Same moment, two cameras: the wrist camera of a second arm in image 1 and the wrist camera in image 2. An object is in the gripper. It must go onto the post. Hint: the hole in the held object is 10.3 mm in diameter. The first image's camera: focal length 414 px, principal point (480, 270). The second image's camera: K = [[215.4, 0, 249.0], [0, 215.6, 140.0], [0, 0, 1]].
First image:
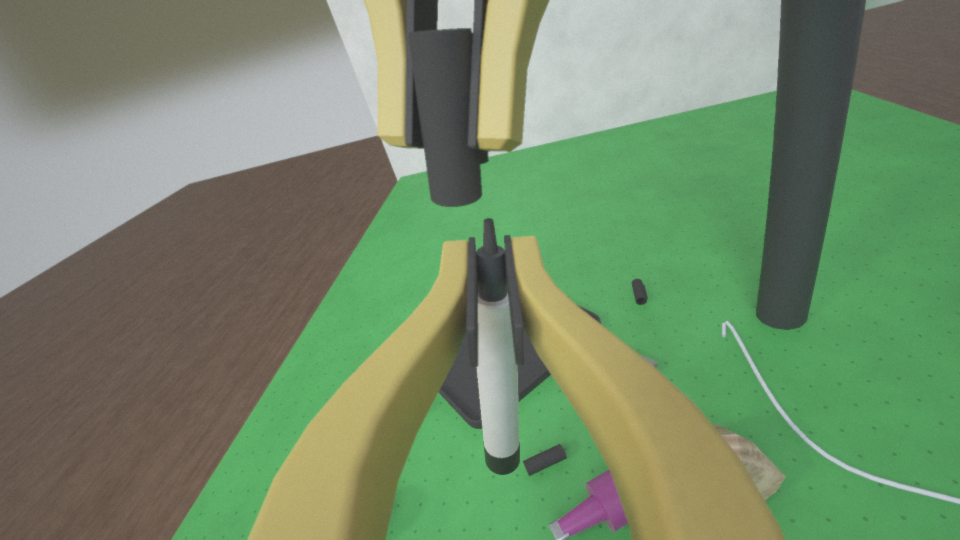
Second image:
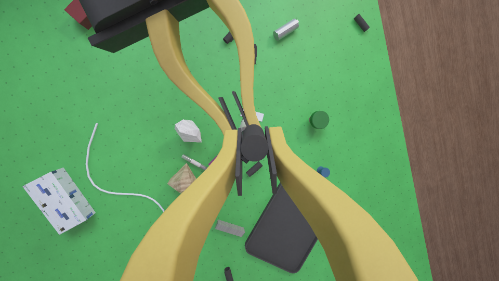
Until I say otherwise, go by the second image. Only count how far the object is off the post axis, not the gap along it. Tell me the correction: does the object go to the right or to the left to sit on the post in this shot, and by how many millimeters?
To the left, 5.5 millimeters
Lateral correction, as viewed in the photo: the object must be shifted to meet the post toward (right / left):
Left
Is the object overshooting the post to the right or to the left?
right
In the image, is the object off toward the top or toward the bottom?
Top
